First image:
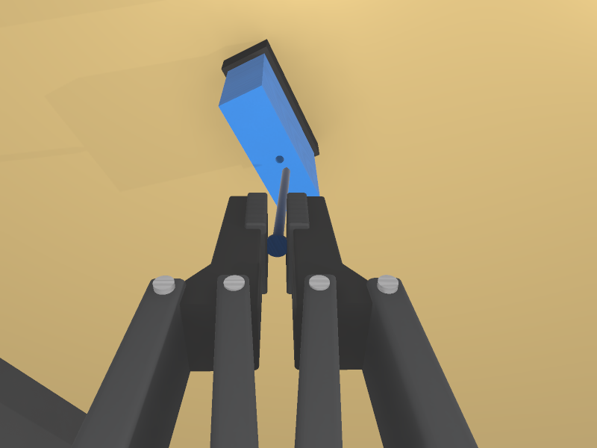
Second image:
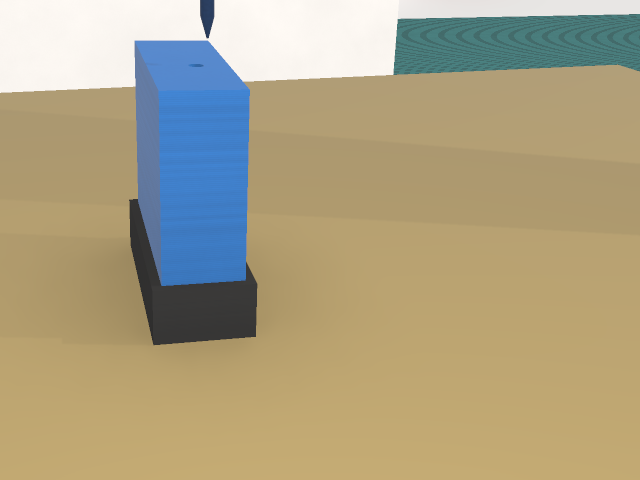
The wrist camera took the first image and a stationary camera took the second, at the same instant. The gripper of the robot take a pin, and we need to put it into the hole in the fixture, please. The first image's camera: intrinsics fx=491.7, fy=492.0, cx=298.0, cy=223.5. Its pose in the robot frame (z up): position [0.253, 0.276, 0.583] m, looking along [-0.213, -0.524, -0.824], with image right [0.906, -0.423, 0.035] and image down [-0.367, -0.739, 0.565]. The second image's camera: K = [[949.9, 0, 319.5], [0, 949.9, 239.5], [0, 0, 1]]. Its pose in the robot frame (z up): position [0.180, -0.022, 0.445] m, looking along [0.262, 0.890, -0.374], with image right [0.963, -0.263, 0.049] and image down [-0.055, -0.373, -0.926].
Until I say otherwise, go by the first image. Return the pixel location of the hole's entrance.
[279, 159]

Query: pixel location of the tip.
[286, 167]

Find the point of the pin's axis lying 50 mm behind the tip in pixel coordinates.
[279, 221]

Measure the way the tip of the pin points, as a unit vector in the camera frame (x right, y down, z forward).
[0.02, -0.44, 0.90]

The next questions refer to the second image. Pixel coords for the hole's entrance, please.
[196, 65]

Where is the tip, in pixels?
[207, 38]

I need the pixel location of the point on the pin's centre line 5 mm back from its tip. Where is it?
[207, 15]

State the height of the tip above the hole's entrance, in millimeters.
6.5 mm

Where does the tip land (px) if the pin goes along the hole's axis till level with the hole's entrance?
[207, 66]

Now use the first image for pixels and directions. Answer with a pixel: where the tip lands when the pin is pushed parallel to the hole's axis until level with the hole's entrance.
[286, 160]

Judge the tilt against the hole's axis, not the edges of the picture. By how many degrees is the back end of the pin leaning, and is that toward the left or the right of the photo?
3°, toward the left.

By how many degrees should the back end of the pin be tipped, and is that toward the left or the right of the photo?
3°, toward the right.

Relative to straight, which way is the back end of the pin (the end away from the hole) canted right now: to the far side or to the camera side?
Camera side

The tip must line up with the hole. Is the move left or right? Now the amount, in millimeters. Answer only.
Left, 2.8 mm

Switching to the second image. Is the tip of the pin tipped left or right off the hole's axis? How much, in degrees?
Right, 1°
